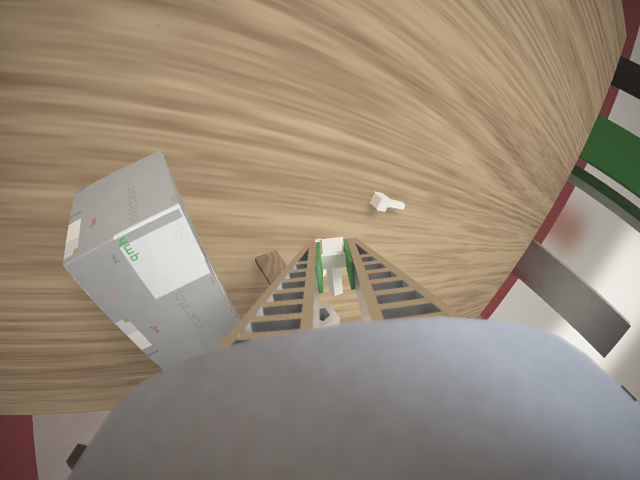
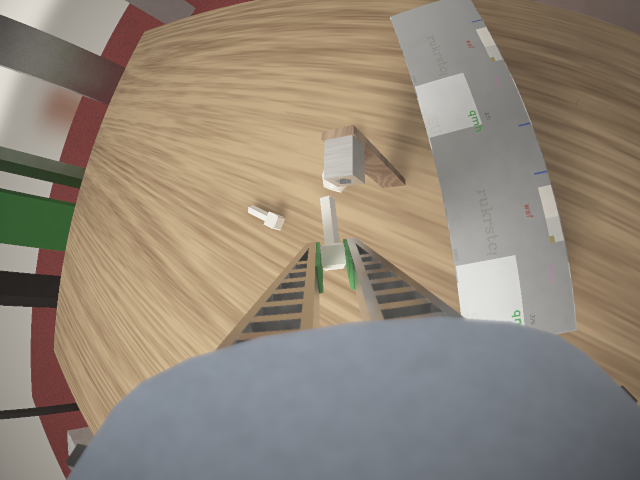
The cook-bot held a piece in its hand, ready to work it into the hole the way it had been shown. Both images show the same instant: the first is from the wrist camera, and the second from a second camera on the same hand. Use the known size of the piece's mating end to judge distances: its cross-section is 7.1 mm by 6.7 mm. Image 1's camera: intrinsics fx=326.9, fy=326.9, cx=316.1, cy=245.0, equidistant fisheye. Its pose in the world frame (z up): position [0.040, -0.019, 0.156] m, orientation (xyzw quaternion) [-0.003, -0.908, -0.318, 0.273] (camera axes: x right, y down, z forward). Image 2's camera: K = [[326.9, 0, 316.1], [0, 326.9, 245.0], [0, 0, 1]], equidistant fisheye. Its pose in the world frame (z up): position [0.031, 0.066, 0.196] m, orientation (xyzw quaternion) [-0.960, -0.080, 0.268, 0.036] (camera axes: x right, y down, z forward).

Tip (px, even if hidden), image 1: (336, 290)
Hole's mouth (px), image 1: (321, 314)
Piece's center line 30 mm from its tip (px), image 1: (332, 249)
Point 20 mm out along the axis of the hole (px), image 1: (322, 287)
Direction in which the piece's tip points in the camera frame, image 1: [0.11, 0.71, 0.70]
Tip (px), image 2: (326, 197)
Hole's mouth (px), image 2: (344, 181)
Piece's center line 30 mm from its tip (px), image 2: (333, 261)
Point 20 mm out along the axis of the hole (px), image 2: (344, 226)
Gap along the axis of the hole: 0.5 cm
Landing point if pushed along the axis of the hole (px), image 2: (326, 188)
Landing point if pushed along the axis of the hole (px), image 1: (335, 296)

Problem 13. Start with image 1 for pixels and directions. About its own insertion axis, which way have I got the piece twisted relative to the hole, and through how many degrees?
Clockwise, through 27 degrees.

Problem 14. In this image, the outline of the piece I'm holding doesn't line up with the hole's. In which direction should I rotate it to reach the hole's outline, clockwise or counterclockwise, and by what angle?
Counterclockwise, 27°.

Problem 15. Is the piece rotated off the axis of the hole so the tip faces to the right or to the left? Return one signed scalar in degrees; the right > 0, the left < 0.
7

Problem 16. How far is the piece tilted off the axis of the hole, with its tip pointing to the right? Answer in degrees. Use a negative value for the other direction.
7

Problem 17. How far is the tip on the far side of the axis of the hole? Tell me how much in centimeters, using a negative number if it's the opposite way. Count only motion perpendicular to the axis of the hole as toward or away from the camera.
1.2

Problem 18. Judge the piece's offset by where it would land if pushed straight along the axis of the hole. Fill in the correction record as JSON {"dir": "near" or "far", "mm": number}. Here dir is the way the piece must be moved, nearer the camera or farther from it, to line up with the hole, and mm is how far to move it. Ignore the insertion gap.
{"dir": "near", "mm": 12}

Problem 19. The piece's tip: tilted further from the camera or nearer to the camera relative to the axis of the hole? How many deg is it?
Further, 5°

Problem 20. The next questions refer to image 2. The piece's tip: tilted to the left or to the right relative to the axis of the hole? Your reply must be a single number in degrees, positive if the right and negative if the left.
-7
